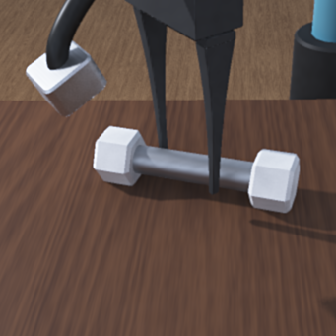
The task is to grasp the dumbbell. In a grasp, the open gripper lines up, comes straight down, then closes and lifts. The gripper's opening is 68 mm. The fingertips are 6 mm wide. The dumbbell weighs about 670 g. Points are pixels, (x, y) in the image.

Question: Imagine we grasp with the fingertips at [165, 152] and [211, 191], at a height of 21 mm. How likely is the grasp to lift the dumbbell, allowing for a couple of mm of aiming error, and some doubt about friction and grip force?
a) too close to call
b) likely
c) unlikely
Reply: c
